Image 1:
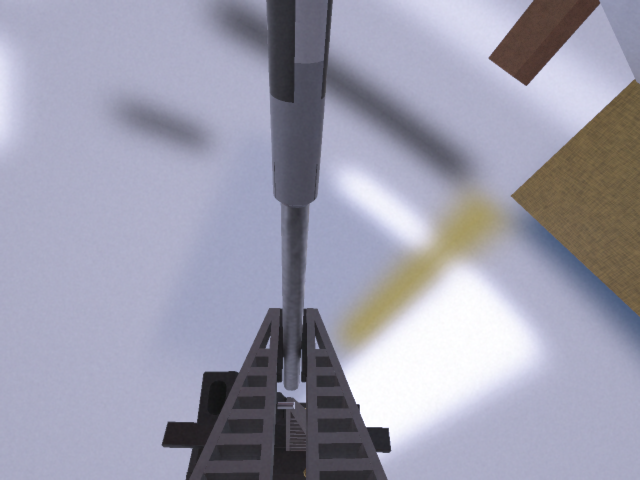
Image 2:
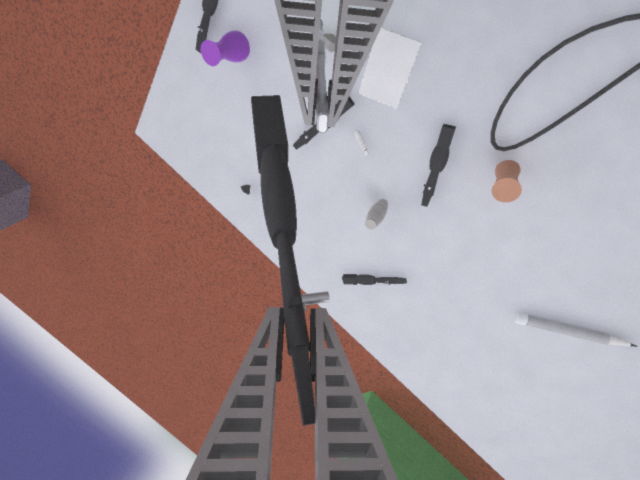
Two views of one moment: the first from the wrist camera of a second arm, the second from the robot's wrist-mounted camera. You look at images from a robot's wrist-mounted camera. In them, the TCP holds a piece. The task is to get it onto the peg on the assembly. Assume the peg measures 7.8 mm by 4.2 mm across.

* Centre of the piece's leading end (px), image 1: (217, 397)
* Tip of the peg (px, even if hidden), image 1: (291, 377)
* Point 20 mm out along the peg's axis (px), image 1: (291, 404)
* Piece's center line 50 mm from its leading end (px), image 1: (262, 404)
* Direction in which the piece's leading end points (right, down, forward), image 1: [-0.10, -0.44, -0.89]
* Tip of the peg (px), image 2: (322, 123)
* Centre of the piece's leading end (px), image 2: (266, 111)
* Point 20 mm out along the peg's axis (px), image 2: (324, 152)
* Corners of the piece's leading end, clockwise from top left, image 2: (250, 95), (280, 94), (280, 124), (253, 126)
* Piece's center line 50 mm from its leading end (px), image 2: (283, 238)
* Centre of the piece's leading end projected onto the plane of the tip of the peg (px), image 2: (267, 107)
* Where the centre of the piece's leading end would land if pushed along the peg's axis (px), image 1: (215, 393)
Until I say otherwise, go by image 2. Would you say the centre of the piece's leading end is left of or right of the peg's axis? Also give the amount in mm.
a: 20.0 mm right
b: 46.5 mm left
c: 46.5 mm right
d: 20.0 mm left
d
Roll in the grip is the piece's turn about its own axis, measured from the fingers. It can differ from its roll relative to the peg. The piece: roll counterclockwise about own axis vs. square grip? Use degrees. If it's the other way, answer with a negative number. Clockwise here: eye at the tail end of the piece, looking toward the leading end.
-1
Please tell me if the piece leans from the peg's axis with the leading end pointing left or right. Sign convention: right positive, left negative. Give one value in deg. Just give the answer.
-10
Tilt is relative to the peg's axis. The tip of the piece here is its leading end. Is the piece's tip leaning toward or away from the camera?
It's leaning toward the camera.
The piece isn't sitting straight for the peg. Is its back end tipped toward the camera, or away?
Away
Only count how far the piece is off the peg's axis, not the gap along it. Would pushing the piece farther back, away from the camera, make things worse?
No
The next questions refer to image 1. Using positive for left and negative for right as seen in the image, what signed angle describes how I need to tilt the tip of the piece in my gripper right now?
-14°
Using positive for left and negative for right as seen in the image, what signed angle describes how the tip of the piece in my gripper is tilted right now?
14°
